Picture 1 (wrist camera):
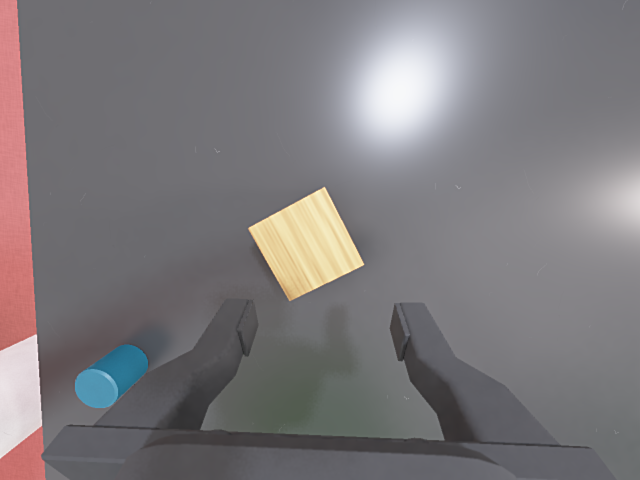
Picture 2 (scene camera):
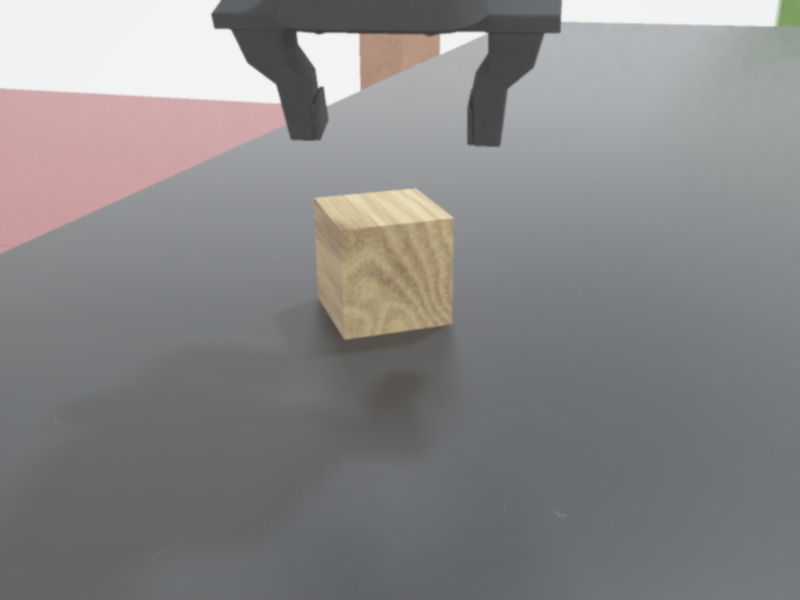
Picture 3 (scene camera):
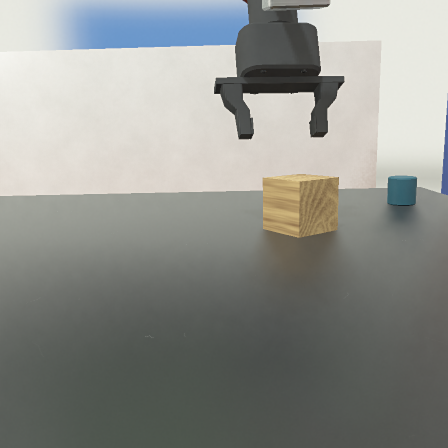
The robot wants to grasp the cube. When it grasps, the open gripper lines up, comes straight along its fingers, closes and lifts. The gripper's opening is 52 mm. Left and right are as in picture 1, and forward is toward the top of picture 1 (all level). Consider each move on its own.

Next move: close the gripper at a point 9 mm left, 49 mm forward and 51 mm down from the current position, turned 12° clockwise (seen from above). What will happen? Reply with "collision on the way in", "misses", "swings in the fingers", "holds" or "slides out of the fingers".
slides out of the fingers

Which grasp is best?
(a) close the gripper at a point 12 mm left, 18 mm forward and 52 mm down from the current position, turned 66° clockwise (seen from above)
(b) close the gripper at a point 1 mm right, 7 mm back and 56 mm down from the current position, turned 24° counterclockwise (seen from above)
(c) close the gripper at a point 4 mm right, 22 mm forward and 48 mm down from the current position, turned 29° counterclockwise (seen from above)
(a)

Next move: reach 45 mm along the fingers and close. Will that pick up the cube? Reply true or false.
false

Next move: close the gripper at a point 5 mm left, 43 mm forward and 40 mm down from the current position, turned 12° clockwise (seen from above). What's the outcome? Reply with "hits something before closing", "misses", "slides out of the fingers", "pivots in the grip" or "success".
slides out of the fingers

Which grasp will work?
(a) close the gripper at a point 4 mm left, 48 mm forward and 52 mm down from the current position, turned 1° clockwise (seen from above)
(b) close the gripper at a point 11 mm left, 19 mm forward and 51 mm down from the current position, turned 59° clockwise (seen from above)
(b)
